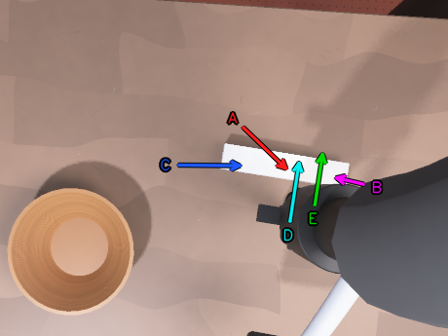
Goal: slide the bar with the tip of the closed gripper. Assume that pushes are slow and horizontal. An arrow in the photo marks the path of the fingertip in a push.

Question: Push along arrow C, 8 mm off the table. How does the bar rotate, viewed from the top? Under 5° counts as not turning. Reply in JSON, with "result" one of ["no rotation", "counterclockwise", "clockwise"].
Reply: {"result": "no rotation"}
